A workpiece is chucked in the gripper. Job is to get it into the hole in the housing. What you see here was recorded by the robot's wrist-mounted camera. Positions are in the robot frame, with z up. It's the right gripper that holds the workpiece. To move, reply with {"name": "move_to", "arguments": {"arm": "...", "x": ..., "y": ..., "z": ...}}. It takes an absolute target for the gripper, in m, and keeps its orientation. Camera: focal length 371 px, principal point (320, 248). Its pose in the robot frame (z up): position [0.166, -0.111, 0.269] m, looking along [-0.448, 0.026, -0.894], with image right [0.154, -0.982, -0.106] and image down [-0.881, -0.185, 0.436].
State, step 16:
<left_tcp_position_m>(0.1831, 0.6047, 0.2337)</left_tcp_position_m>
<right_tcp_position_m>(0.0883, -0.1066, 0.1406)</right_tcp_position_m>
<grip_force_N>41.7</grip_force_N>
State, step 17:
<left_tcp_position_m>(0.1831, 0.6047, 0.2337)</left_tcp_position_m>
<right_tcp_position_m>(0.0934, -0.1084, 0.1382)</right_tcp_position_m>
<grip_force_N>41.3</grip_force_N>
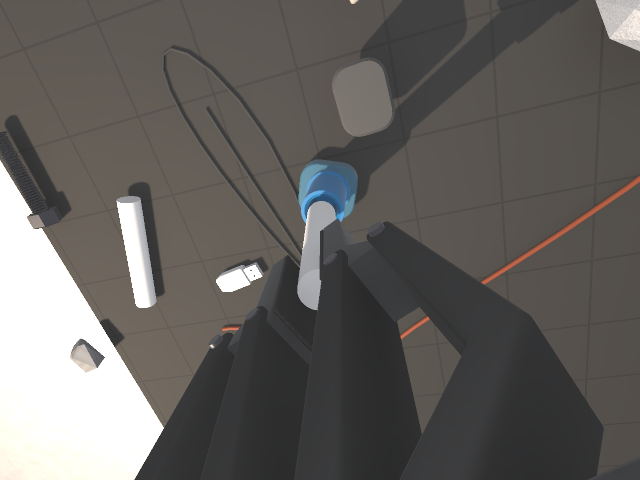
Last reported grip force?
41.3 N

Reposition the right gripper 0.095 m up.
{"name": "move_to", "arguments": {"arm": "right", "x": 0.0934, "y": -0.1084, "z": 0.2332}}

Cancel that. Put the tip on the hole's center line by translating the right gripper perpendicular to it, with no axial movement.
{"name": "move_to", "arguments": {"arm": "right", "x": 0.0934, "y": -0.1084, "z": 0.1382}}
